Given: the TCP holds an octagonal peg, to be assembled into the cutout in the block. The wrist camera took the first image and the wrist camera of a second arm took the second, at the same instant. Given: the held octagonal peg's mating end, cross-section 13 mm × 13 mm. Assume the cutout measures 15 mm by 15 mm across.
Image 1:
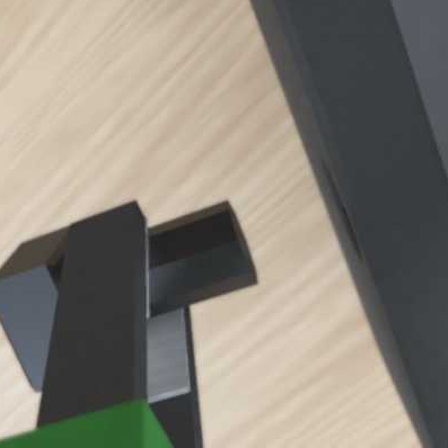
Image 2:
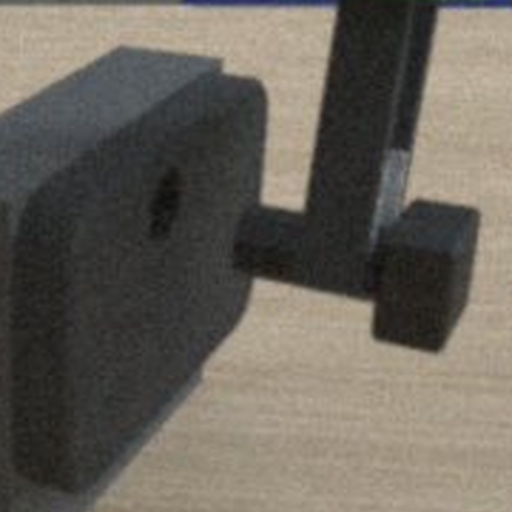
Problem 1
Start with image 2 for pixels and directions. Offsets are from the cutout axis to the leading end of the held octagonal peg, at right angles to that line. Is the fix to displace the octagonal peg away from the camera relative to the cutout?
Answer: No
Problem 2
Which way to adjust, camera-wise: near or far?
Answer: Near.
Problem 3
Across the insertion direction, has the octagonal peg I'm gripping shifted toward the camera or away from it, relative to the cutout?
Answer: It has shifted away from the camera.
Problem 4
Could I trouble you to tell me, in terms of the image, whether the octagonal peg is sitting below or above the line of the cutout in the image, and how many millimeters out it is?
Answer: Below, 3 mm
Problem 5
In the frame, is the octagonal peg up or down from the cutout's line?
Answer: It's down from the line in the frame.
